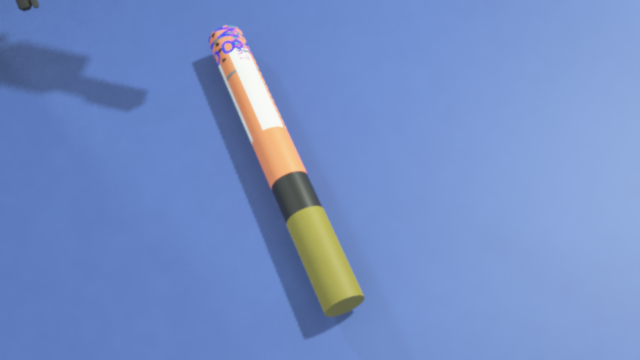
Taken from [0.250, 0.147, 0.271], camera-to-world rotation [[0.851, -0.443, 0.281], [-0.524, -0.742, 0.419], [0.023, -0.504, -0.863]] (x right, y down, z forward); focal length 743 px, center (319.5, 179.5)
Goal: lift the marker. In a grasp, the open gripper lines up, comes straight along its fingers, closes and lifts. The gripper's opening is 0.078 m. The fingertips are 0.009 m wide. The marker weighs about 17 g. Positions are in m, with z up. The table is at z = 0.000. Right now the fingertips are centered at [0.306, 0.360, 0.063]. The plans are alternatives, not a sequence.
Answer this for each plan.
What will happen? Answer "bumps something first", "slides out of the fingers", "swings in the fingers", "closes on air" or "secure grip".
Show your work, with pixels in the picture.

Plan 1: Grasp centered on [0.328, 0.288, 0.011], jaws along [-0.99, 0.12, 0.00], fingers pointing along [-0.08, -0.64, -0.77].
Open fingertips: [197, 193] and [371, 128]
Their height above the table: 0.011 m
Way in: clear.
The fingers overlap it by 0.010 m from their tips.
Width at the pads: 0.015 m
Once gripped, the pads press on it about 5° from head-on.
Weight: about 17 g
Center of mass: [279, 158]
The pads can hold that.
Answer: secure grip

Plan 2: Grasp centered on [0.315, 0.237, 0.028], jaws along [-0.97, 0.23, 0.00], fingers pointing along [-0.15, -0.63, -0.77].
Open fingertips: [221, 285] and [427, 225]
Their height above the table: 0.028 m
Way in: clear.
Between the pads: nothing. They close 0.011 m short of it.
Answer: closes on air

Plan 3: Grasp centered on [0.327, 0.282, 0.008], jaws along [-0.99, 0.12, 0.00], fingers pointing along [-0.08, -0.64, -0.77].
Open fingertips: [203, 209] and [377, 143]
Their height above the table: 0.008 m
Way in: clear.
The fingers overlap it by 0.015 m from their tips.
Width at the pads: 0.015 m
Once gripped, the pads press on it head-on.
Weight: about 17 g
Center of mass: [279, 158]
The pads can hold that.
Answer: secure grip
